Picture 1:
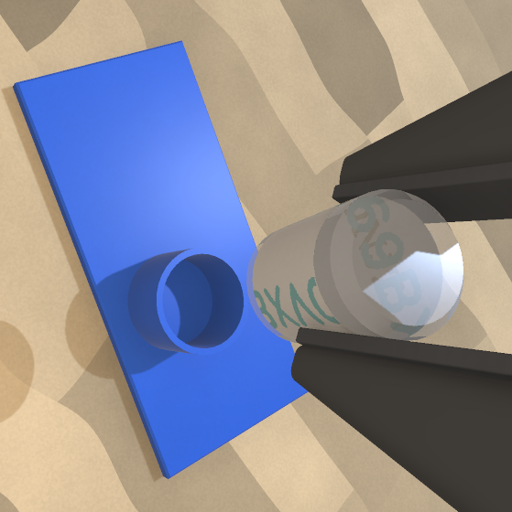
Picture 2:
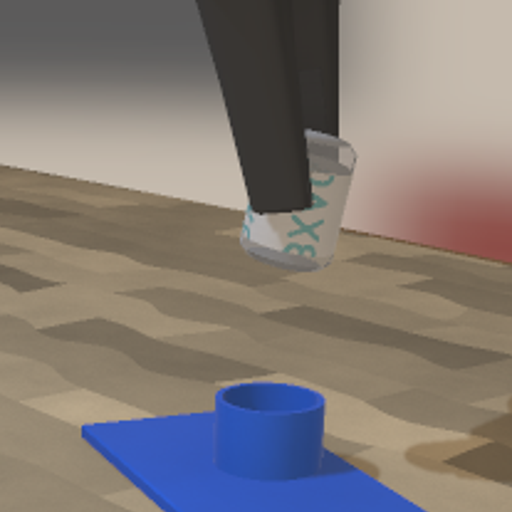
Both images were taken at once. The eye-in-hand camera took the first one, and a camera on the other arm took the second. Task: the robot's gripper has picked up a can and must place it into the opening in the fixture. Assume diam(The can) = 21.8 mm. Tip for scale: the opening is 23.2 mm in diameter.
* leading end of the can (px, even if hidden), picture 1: (295, 285)
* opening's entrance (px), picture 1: (204, 300)
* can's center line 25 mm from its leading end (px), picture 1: (386, 266)
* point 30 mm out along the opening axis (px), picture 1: (286, 299)
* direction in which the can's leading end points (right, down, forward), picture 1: [-0.22, 0.16, 0.96]
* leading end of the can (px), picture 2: (283, 259)
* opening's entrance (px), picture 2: (270, 397)
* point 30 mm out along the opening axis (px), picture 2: (275, 274)
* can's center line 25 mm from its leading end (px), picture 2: (308, 155)
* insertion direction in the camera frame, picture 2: [-0.03, 0.97, 0.25]
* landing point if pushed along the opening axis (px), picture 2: (277, 401)
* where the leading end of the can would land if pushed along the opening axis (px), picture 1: (199, 289)
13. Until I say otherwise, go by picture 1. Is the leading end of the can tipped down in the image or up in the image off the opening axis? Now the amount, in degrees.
down, 4.9 deg
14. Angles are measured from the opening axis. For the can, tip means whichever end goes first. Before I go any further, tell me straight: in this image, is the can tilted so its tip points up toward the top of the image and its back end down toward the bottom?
No
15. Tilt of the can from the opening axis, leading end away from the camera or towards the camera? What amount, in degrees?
away, 9.9 deg
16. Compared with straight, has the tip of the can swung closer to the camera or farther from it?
farther
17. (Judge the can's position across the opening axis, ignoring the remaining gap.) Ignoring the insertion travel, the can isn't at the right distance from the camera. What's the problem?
It's too close to the camera.
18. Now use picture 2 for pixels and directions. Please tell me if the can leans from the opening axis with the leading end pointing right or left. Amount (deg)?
left, 10.4 deg
